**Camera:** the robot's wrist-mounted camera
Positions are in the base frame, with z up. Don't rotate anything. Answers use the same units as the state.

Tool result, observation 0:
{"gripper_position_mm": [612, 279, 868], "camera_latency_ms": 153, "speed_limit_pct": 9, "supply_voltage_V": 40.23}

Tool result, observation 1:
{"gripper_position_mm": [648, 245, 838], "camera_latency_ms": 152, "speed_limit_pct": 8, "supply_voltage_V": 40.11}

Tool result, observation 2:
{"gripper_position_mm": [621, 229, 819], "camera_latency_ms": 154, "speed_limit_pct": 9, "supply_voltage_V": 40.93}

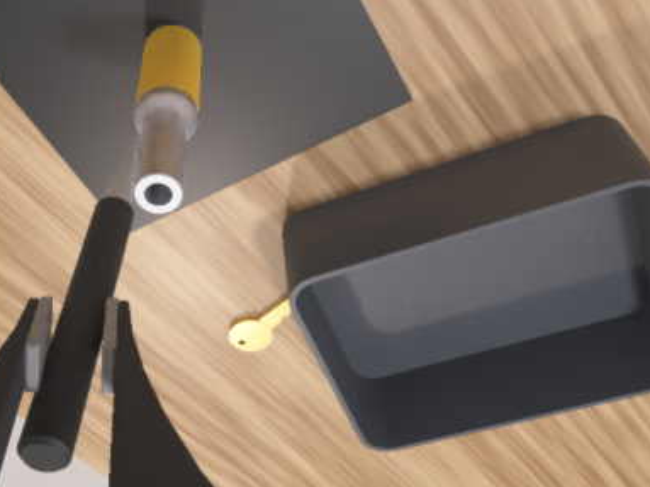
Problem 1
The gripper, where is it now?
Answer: [621, 229, 819]
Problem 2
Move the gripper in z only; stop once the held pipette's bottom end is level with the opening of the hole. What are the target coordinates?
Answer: [621, 229, 817]
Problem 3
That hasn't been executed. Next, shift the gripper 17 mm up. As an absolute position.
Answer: [621, 229, 836]
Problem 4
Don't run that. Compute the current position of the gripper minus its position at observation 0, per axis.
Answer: [9, -50, -49]
